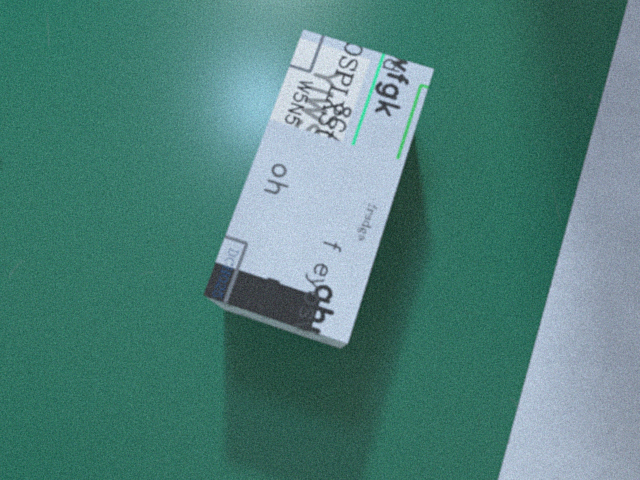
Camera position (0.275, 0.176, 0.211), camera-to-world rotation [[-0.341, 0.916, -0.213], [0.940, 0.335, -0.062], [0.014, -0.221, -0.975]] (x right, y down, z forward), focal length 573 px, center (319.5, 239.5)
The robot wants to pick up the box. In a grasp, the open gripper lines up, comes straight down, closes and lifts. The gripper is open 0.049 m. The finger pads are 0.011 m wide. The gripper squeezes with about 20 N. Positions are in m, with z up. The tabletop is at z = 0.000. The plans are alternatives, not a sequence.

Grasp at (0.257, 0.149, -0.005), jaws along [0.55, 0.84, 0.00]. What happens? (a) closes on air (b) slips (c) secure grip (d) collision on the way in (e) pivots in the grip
d

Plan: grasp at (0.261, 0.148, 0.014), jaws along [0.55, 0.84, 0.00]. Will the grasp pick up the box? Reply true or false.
false
